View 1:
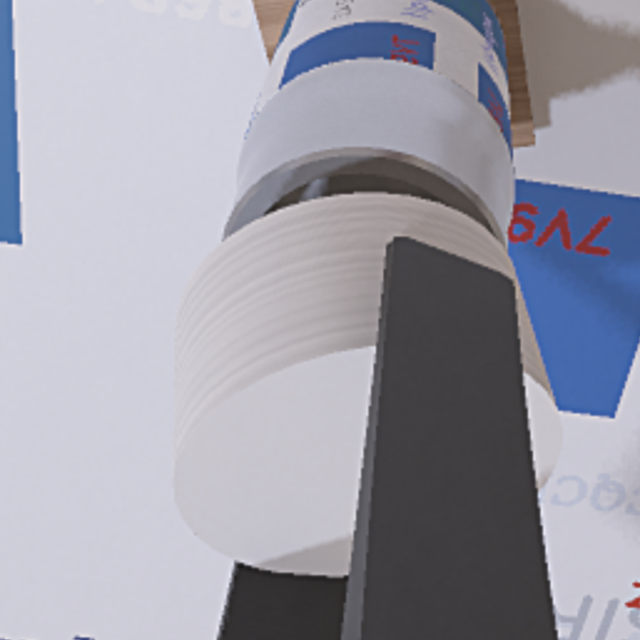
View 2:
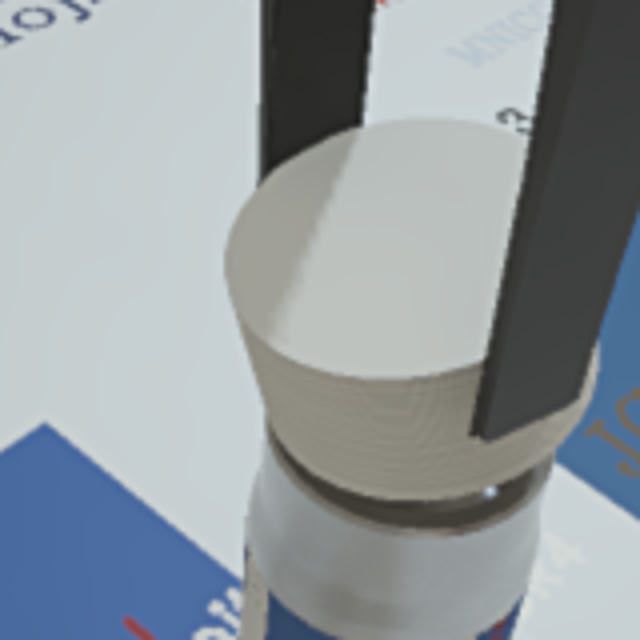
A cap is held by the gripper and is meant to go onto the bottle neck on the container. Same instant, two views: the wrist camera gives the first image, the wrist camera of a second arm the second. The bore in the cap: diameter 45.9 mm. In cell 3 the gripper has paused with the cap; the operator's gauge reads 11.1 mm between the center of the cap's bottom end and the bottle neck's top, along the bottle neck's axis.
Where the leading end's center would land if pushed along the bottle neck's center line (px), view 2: (418, 416)
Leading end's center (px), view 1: (351, 318)
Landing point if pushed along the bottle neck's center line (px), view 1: (358, 272)
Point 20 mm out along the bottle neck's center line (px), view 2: (429, 321)
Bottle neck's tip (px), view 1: (364, 274)
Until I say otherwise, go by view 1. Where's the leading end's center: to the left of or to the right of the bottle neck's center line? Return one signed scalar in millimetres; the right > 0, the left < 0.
-1.0
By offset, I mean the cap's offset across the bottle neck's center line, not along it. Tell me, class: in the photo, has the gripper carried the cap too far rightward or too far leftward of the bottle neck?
It has carried it too far leftward.
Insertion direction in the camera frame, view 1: [0.01, -0.51, 0.86]
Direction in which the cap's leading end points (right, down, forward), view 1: [-0.18, -0.64, 0.74]
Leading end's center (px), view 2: (428, 364)
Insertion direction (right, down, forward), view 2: [-0.03, 0.66, 0.75]
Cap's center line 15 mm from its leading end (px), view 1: (363, 403)
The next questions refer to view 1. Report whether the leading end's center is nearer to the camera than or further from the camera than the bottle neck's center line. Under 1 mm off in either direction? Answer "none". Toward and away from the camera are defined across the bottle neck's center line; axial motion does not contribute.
none
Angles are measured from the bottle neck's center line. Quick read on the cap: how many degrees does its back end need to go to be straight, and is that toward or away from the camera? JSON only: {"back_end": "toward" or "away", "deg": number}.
{"back_end": "toward", "deg": 8}
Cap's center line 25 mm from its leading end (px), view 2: (406, 241)
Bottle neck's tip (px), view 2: (412, 419)
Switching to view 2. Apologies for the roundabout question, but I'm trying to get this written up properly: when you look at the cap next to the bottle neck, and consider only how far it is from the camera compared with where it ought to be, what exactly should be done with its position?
Move it closer to the camera
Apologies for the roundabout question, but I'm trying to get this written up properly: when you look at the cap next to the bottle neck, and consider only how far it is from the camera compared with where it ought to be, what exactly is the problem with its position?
It's too far from the camera
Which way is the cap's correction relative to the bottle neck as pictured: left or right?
Left
